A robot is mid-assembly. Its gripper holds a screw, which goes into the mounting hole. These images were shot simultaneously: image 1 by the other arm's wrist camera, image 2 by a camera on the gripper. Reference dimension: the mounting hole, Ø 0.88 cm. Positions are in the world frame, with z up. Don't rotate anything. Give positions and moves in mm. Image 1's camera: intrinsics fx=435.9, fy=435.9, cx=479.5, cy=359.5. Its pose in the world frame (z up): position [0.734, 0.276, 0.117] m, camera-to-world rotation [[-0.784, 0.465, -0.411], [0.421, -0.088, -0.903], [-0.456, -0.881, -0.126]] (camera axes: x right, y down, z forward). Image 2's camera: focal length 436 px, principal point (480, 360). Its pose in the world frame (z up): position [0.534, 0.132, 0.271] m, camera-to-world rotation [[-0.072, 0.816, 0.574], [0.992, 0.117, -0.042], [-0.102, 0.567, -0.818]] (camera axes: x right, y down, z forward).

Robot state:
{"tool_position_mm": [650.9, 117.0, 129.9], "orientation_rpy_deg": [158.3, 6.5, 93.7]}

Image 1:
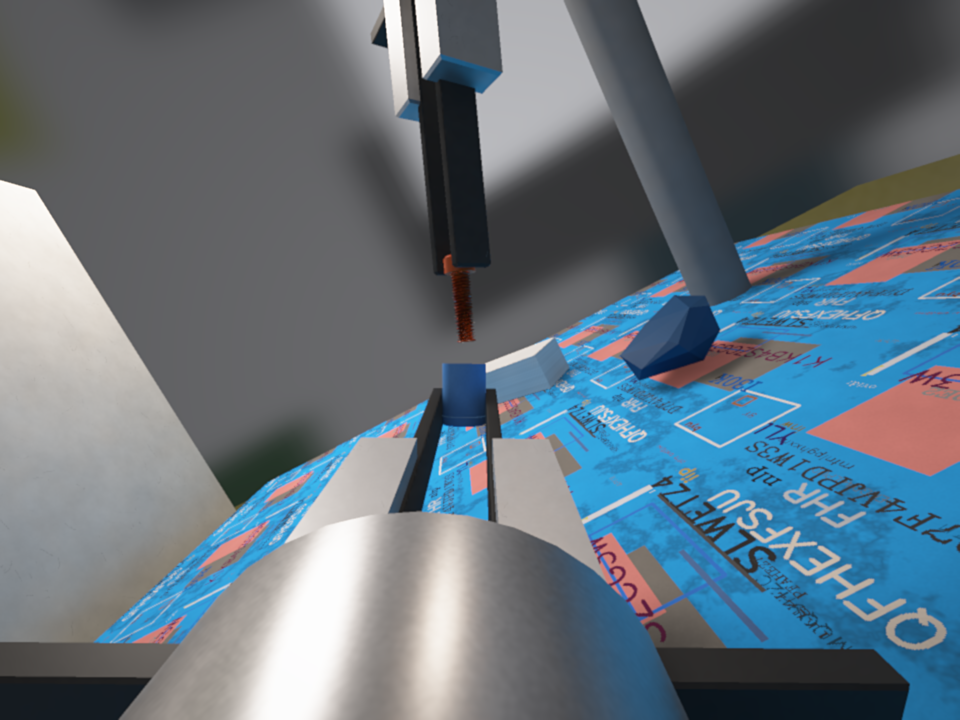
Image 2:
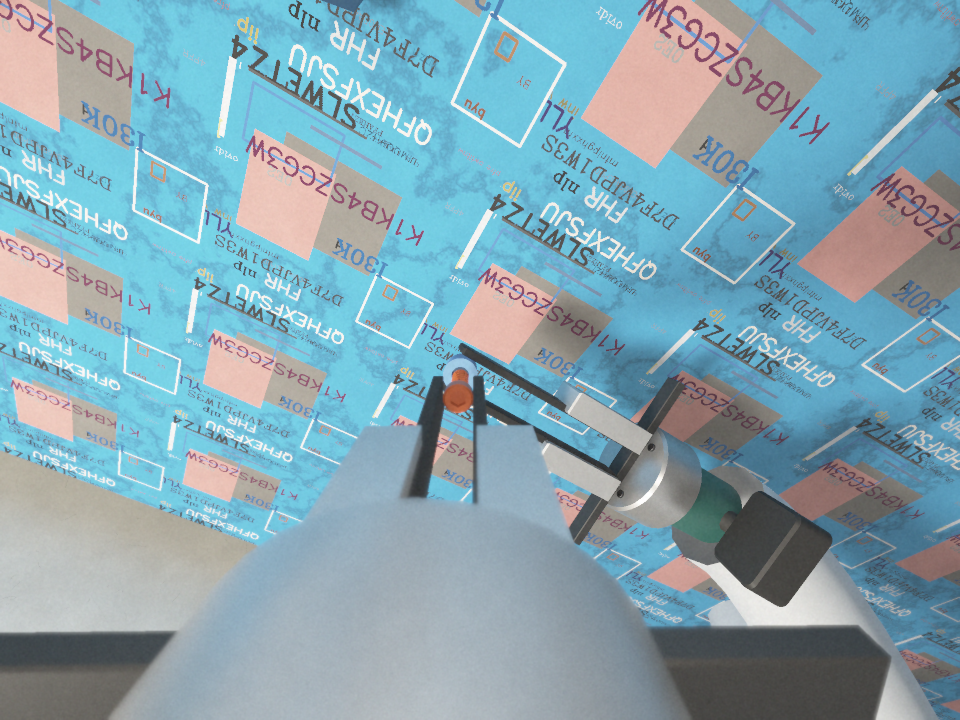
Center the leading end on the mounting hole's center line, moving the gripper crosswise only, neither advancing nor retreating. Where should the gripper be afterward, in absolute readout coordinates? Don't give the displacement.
[651.5, 116.7, 130.3]
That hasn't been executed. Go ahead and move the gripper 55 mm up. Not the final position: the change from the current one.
[0.0, 0.0, 55.0]
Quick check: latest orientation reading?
[158.3, 6.5, 93.7]
